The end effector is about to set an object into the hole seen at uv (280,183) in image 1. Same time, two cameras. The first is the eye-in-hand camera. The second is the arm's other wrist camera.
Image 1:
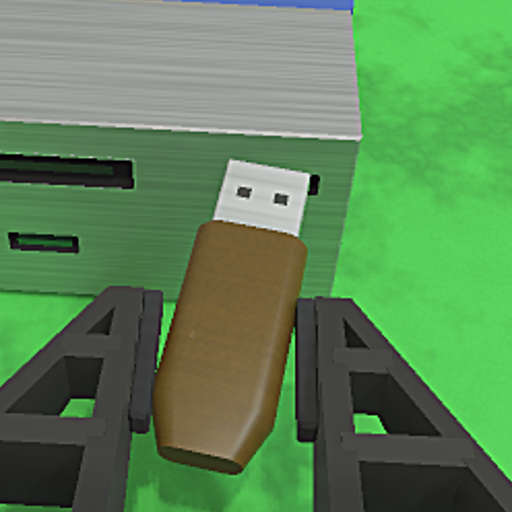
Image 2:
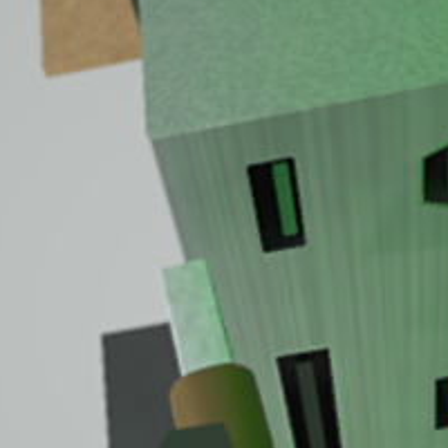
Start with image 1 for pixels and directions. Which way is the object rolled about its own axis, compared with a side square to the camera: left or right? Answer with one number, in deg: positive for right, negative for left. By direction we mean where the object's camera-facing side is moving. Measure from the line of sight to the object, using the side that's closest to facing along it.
-5
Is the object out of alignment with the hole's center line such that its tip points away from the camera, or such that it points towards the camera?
Towards
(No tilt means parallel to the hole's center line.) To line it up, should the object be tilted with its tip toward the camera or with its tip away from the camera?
Tilt it 5° with its tip away from the camera.
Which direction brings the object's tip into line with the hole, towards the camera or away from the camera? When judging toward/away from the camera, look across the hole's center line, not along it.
Away
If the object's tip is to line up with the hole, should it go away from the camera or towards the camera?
Away
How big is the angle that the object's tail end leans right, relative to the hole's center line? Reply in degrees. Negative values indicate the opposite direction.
-10
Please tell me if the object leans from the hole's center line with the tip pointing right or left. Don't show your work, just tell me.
Right
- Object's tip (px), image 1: (269, 174)
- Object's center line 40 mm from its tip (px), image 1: (207, 429)
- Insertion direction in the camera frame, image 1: [0.05, -0.71, 0.70]
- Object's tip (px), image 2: (193, 296)
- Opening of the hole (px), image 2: (277, 207)
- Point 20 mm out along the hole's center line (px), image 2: (307, 363)
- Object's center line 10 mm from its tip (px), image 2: (214, 384)
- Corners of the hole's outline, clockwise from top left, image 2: (245, 165), (294, 155), (307, 245), (262, 254)
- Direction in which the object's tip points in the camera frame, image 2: [-0.22, -0.82, 0.53]
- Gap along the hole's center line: 7.6 mm
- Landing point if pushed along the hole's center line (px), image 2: (188, 242)
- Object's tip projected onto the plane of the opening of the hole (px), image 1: (269, 139)
